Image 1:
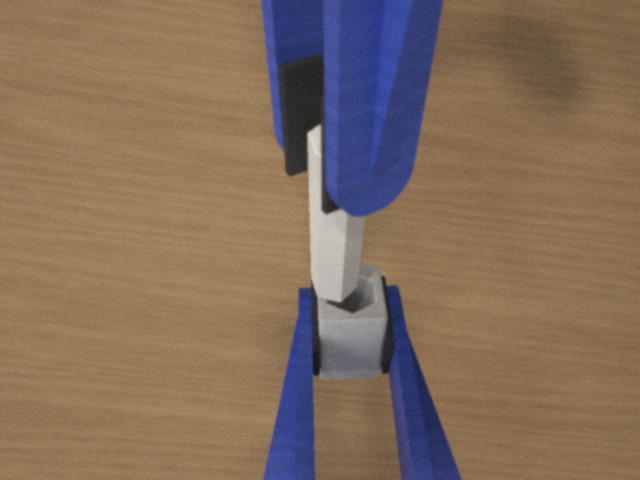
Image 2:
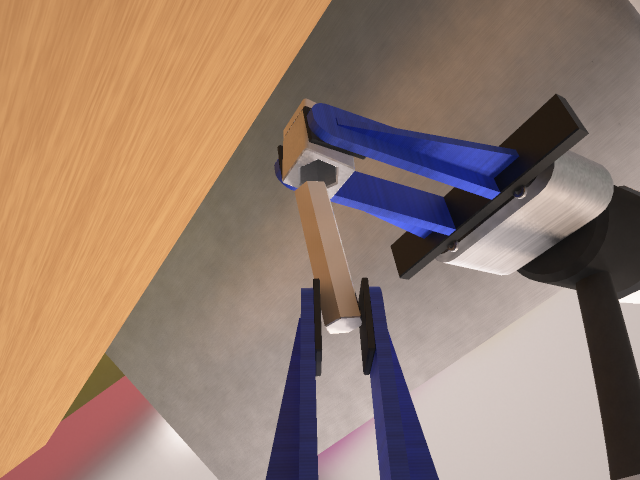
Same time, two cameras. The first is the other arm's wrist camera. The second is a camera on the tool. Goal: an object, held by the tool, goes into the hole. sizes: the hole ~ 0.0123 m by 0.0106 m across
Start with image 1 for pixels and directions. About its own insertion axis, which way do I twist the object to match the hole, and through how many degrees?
Clockwise, through 14 degrees.
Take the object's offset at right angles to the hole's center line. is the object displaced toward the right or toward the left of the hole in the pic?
toward the left
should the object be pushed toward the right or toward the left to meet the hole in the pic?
toward the right
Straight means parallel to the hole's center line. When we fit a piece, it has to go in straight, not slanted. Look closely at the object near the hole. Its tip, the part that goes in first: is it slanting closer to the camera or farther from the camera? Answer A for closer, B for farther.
B
